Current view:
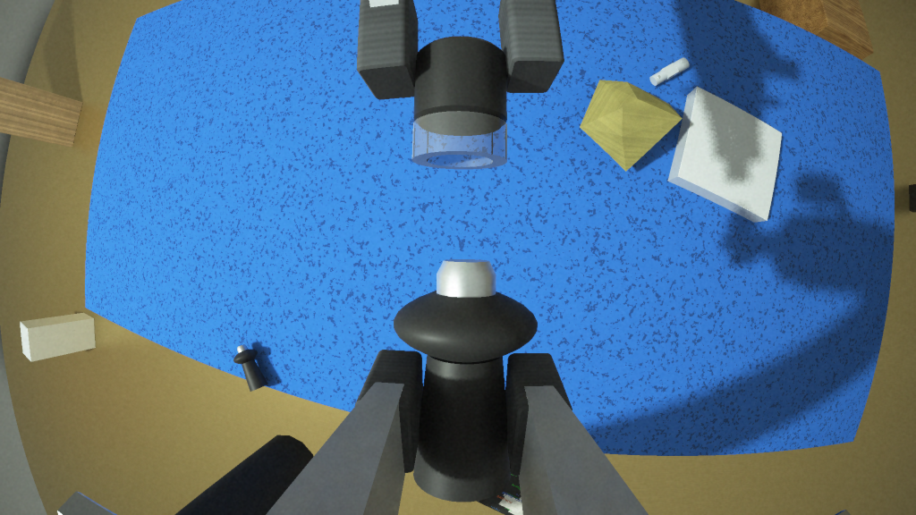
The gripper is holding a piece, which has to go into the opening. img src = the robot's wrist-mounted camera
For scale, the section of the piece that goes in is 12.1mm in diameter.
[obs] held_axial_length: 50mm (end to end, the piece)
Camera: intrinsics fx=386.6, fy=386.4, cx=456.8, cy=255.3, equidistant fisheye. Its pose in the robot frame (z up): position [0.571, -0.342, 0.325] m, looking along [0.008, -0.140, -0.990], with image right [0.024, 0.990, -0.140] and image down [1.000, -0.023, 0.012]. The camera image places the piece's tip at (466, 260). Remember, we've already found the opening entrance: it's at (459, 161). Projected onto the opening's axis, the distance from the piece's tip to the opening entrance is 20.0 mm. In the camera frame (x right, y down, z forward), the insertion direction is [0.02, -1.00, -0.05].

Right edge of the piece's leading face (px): (489, 261)
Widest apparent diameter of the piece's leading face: 46 px
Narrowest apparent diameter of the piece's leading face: 3 px
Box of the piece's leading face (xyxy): [443, 259, 489, 262]
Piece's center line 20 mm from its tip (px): (464, 356)
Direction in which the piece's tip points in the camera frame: [0.02, -1.00, -0.05]
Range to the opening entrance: 7.8 cm
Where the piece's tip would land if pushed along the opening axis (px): (468, 162)

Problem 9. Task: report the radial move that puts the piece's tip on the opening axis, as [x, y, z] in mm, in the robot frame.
[0.0, -1.6, 0.9]

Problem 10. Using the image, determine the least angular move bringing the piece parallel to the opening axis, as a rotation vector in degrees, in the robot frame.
[0, 0, 0]

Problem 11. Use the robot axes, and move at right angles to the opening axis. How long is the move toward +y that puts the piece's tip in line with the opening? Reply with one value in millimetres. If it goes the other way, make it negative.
-1.6

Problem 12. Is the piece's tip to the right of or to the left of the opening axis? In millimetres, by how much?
1.7 mm right

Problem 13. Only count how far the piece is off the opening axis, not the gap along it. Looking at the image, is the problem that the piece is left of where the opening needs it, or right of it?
It's right of it.

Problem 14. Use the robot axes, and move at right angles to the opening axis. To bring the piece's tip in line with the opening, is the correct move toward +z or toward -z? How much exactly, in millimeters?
0.9 mm +z

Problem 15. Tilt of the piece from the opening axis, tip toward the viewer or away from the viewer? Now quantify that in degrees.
0°
